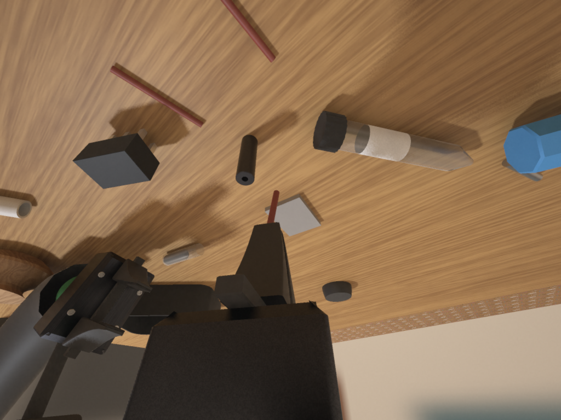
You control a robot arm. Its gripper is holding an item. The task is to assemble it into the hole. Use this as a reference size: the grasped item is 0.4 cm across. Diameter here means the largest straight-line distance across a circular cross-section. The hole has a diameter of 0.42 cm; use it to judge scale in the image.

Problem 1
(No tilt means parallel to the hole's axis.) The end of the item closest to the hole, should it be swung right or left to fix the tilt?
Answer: It should be swung left.
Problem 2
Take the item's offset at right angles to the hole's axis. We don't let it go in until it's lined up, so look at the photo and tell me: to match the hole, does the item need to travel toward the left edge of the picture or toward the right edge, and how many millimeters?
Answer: Toward the left edge, 21.0 mm
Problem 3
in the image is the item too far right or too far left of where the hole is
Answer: too far right
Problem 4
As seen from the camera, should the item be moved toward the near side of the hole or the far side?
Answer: near
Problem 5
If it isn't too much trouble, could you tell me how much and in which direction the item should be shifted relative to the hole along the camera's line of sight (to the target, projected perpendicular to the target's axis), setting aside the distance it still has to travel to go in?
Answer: 7.1 mm toward the camera
